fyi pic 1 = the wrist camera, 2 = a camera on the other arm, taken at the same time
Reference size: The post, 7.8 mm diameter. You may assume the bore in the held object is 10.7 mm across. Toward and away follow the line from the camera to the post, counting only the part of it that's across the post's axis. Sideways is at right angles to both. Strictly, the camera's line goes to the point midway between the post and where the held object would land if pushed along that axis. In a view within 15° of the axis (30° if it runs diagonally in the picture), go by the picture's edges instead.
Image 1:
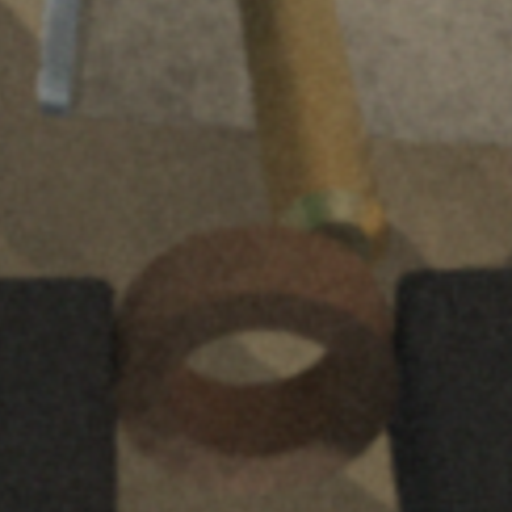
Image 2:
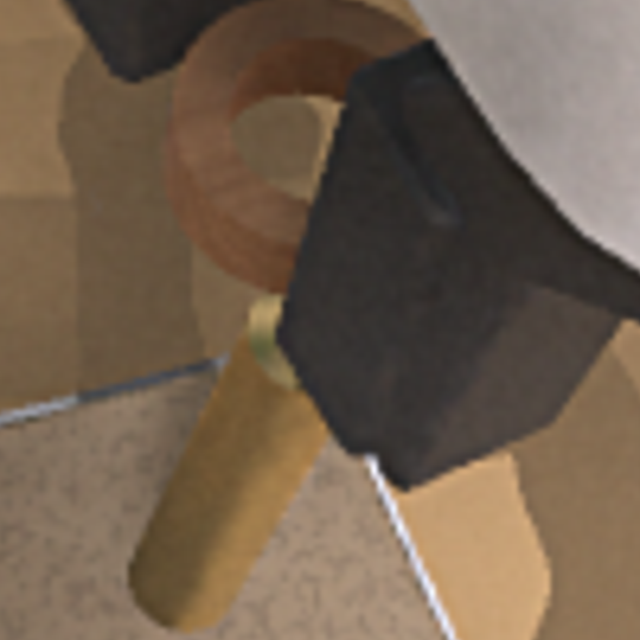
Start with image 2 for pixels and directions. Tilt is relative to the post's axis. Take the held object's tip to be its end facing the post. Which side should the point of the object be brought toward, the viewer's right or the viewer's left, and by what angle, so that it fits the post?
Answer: The viewer's left, 5°
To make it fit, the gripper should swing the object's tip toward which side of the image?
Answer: Left
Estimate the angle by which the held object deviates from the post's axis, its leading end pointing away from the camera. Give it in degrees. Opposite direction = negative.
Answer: 4
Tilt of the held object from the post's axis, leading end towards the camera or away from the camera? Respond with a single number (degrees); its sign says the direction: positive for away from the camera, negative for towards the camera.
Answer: 4
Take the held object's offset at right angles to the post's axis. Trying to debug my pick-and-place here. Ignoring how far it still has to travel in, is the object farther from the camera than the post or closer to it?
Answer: Farther
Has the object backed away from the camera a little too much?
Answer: Yes
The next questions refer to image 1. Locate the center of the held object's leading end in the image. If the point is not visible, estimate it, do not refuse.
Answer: (252, 322)
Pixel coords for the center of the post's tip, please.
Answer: (334, 251)
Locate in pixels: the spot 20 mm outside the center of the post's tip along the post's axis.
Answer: (378, 469)
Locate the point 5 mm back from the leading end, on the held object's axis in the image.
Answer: (256, 384)
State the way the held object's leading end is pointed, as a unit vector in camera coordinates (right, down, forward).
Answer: [-0.05, -0.51, 0.86]
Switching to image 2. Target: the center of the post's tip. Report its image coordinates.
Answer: (317, 326)
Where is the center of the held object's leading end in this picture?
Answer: (306, 173)
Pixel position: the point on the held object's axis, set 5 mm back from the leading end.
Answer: (319, 127)
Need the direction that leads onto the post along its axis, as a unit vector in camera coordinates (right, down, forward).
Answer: [-0.24, 0.40, 0.88]
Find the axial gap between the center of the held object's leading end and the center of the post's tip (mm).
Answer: 7.5 mm
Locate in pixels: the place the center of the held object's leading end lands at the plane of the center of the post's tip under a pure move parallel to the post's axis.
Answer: (274, 240)
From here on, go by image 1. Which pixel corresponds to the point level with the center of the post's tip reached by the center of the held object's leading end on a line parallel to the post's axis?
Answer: (242, 248)
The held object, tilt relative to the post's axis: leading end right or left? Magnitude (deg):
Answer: Right, 2°
